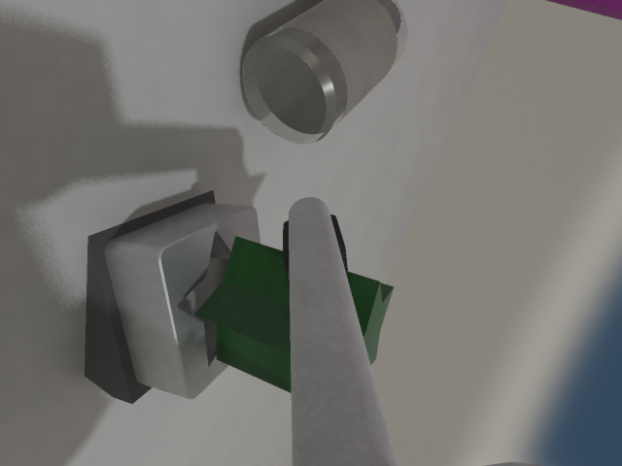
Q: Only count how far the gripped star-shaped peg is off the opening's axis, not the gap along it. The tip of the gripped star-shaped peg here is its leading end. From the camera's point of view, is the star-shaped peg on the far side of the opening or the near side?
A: The near side

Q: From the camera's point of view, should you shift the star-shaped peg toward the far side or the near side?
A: The far side

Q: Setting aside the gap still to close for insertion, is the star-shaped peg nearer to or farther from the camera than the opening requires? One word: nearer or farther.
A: nearer

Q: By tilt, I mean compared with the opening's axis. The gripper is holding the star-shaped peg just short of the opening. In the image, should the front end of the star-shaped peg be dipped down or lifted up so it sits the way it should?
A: down

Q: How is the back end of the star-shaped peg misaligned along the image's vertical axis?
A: Tilted down

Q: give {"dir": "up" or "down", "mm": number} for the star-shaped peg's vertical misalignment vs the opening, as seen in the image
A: {"dir": "up", "mm": 1}

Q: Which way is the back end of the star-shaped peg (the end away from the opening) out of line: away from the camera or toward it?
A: Away from the camera

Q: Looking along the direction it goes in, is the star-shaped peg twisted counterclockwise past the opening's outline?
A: Yes.

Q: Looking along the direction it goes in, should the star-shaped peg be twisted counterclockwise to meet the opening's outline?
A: No.

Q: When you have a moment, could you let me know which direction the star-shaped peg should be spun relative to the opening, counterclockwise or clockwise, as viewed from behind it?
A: Clockwise
